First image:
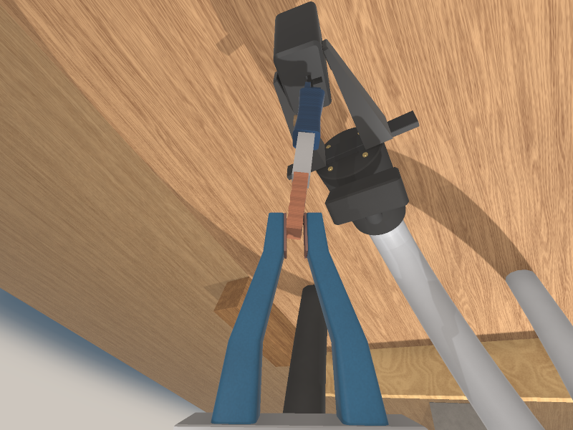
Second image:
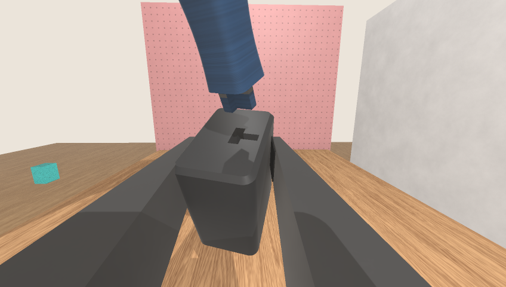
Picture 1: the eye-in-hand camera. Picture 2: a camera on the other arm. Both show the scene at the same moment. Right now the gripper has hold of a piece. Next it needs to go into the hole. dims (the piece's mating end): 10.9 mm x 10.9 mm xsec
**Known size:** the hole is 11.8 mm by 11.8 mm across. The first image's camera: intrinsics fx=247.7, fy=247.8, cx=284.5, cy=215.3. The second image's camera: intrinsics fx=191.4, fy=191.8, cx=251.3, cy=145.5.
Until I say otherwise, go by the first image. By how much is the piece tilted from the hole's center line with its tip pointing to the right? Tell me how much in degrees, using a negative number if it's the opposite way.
9
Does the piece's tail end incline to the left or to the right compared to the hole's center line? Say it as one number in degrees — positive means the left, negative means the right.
9
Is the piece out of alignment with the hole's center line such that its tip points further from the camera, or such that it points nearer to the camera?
nearer
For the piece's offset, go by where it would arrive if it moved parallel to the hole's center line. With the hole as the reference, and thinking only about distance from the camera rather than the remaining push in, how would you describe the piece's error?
Closer to the camera than the target
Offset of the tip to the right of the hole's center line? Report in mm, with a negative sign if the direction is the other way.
-1.3
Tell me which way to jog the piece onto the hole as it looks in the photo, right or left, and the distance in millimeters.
Right, 1.3 millimeters
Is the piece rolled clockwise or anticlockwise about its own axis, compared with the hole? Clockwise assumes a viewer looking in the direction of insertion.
clockwise
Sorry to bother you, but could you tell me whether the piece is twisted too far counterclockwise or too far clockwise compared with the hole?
Clockwise
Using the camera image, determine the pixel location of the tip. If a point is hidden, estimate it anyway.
[312, 89]
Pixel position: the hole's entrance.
[314, 81]
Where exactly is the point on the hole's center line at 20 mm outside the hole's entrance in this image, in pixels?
[315, 99]
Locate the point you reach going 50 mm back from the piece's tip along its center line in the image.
[305, 147]
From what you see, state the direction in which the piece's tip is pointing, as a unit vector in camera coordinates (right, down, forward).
[0.14, -0.91, 0.39]
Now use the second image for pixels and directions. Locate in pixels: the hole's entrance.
[244, 136]
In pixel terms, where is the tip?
[243, 106]
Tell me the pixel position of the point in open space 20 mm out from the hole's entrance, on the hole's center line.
[241, 91]
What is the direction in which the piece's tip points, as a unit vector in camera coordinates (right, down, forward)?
[0.21, 0.76, 0.62]
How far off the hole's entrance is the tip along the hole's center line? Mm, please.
12.4 mm
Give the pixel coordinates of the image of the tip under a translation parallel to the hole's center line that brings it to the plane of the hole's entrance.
[244, 132]
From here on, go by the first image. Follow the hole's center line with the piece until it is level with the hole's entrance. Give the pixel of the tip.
[312, 78]
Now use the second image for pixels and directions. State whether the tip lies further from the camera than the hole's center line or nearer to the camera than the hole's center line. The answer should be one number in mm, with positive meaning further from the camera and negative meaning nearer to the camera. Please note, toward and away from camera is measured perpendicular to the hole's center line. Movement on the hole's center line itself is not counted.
3.2
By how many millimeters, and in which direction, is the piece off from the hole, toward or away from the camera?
3.2 mm away from the camera
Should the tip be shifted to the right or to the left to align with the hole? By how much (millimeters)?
left, 0.1 mm
